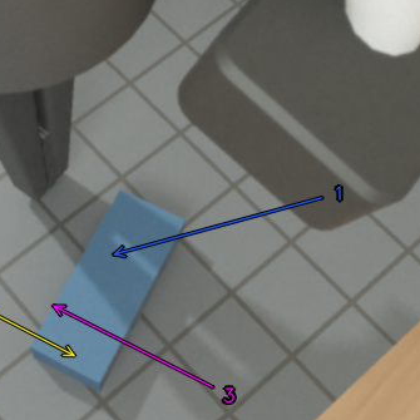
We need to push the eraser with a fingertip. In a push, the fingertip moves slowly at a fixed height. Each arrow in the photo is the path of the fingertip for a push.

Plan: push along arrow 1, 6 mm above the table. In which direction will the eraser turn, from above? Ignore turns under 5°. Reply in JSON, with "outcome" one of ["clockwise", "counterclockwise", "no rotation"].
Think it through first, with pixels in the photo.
The push goes from (322, 197) to (114, 254).
In the photo, it goes mostly left.
The center of mass is at (110, 288).
The push's line passes above the center of mass.
Pushing left, above the center of mass, turns it counterclockwise.
Answer: {"outcome": "counterclockwise"}
